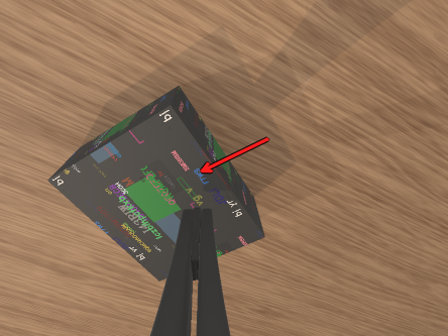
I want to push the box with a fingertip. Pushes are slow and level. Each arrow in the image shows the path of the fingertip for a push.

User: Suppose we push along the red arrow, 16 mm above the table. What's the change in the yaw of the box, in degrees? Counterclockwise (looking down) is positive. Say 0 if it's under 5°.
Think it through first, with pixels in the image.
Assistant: The push goes from (267, 139) to (202, 170).
In the image, it goes mostly left.
The center of mass is at (168, 190).
The push's line passes through the center of mass.
Pushing left, through the center of mass, slides it with almost no turn.
Answer: 0
